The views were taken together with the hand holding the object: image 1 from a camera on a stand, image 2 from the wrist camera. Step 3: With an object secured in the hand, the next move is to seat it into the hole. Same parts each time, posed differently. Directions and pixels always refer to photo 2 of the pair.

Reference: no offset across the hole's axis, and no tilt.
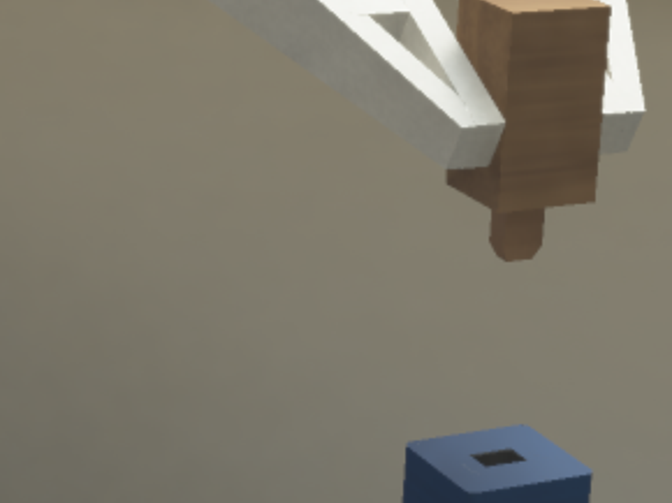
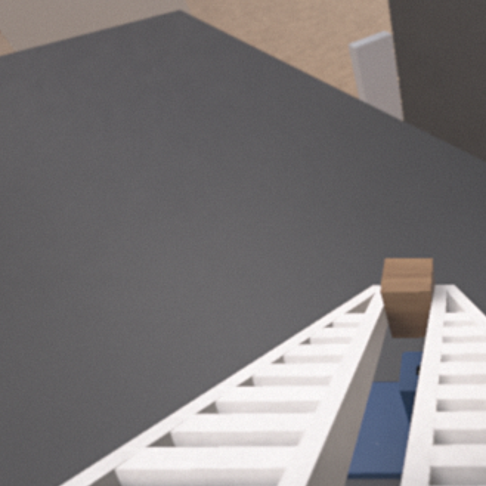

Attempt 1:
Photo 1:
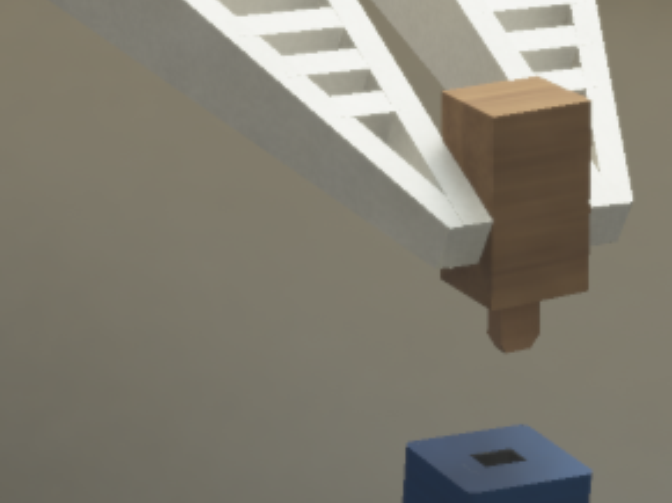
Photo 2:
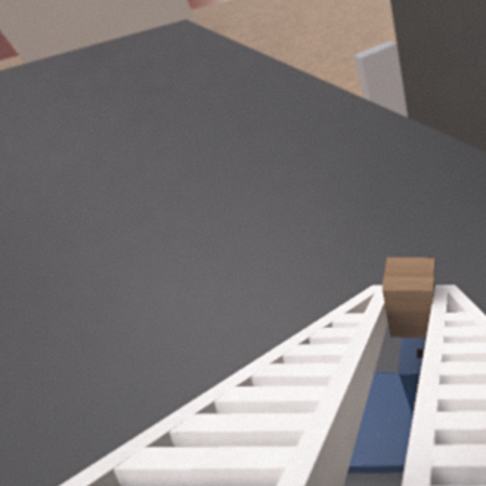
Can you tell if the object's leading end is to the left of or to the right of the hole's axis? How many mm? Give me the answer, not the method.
1.6 mm left

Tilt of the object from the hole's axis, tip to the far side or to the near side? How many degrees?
1° to the far side

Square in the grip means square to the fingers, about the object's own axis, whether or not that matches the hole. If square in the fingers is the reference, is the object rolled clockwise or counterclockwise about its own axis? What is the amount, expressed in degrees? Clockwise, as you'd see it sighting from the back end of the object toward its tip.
0°

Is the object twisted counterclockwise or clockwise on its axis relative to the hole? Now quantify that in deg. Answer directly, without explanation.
0°

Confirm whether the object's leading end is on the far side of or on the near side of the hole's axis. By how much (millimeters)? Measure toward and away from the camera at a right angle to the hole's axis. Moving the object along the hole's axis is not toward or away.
0.6 mm to the near side
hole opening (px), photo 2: [424, 353]
